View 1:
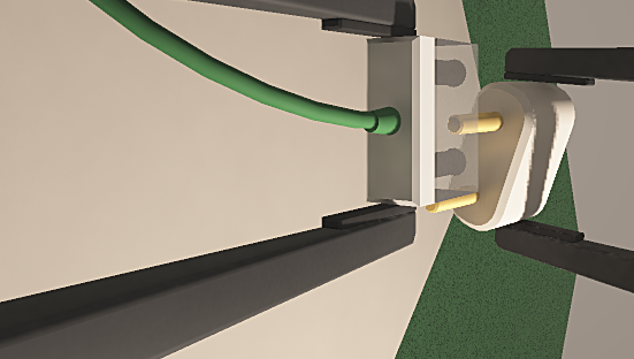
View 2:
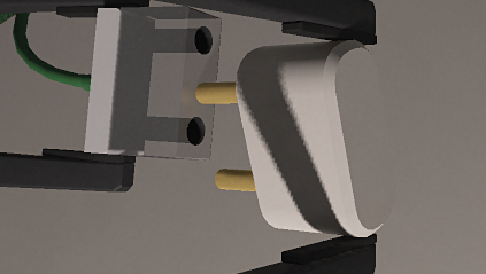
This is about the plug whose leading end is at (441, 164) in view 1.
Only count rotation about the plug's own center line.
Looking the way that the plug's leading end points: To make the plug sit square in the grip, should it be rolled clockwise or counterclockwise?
clockwise

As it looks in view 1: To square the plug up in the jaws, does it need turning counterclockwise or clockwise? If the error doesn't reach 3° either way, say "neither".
counterclockwise

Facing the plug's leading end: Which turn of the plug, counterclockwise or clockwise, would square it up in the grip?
counterclockwise
